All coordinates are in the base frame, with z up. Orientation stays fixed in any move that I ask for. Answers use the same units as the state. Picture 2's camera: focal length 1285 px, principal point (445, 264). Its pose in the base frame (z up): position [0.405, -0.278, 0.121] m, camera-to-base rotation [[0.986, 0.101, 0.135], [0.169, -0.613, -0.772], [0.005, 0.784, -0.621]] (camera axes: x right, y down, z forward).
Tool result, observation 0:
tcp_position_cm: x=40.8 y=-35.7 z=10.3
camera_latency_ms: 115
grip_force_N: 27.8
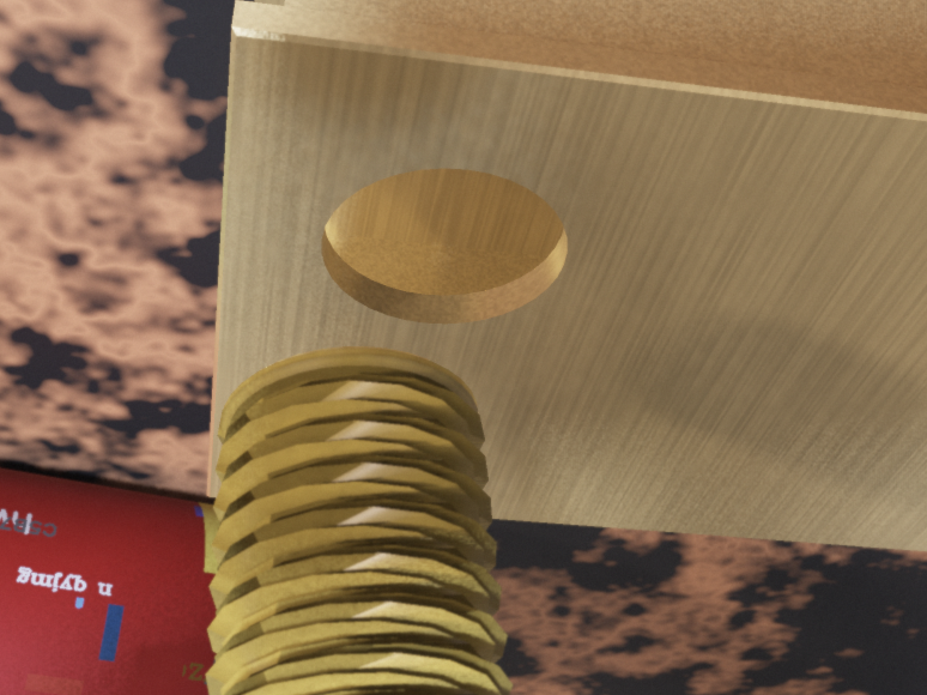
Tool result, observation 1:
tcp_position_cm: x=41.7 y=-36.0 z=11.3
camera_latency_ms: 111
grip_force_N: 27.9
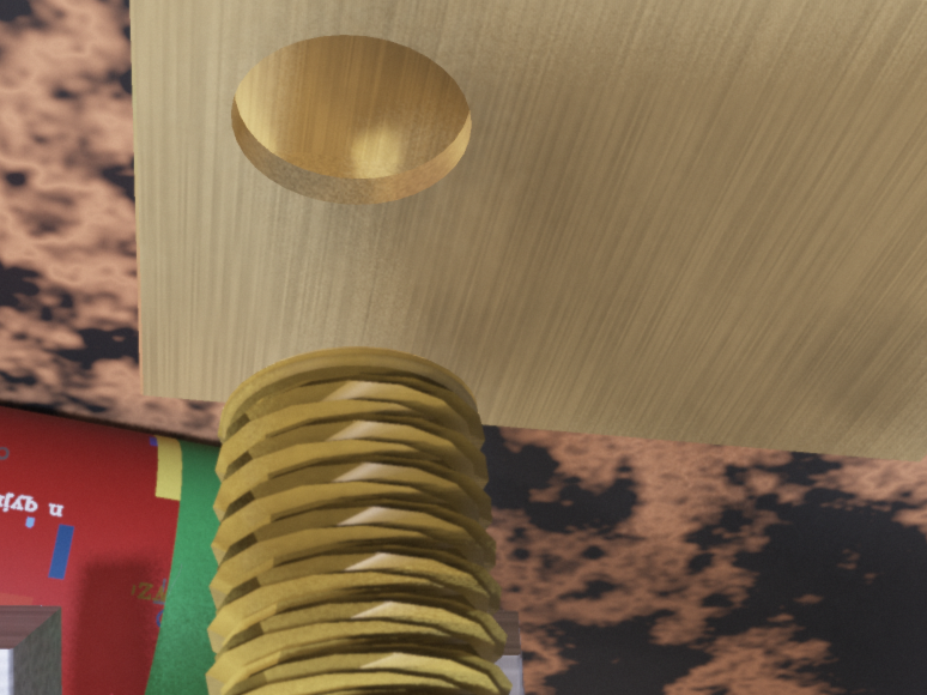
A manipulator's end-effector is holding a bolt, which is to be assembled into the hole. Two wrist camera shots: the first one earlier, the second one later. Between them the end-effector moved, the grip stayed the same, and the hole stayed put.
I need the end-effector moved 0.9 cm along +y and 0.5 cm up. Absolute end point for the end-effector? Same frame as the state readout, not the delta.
x=41.7 y=-35.1 z=11.8

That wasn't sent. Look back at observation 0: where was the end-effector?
x=40.8 y=-35.7 z=10.3

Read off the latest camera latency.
111 ms
